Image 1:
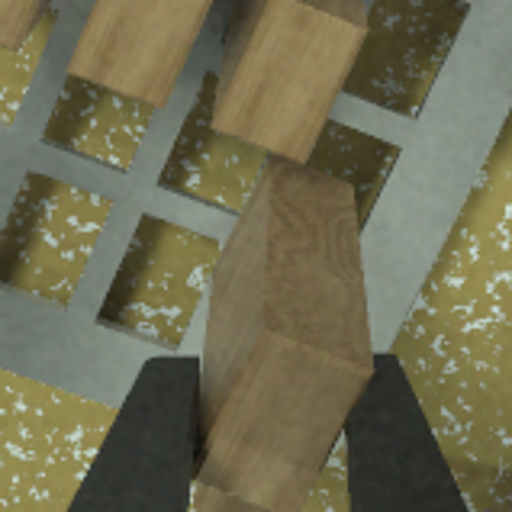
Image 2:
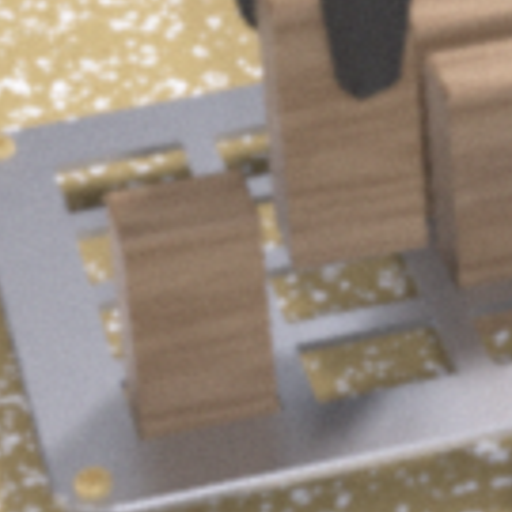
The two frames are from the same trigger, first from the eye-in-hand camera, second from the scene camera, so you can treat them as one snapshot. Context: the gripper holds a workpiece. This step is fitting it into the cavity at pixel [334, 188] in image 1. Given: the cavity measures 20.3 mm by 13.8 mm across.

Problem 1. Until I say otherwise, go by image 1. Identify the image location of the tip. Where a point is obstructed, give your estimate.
(283, 223)
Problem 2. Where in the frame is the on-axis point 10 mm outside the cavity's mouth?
(337, 220)
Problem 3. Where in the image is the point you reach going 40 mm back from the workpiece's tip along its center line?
(280, 417)
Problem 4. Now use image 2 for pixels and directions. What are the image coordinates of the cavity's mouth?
(377, 358)
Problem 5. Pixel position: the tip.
(350, 236)
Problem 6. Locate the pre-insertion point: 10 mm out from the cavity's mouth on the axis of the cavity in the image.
(372, 299)
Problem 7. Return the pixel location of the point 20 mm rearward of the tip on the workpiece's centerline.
(341, 115)
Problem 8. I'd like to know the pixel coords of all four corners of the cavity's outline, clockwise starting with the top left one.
(294, 344), (433, 315), (460, 373), (318, 403)
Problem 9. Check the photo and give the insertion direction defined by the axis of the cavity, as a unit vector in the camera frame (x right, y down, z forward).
[0.07, 0.91, 0.40]
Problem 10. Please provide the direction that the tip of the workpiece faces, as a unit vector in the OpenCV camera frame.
[0.07, 0.91, 0.40]
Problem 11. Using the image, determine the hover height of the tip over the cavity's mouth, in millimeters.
15.2 mm
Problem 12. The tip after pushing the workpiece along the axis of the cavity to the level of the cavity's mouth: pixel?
(357, 325)
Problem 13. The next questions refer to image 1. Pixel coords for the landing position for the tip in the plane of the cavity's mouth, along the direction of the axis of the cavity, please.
(284, 173)
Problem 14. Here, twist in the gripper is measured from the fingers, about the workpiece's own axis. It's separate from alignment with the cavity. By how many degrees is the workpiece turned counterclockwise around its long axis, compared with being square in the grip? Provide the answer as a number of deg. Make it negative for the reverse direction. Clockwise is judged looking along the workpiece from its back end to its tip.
-24
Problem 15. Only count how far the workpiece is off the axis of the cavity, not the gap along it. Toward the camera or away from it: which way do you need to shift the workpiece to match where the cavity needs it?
Away
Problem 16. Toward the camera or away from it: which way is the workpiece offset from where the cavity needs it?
Toward
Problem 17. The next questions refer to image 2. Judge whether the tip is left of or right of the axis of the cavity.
Left
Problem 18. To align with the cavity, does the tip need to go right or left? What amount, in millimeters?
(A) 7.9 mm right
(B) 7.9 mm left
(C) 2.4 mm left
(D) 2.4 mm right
D
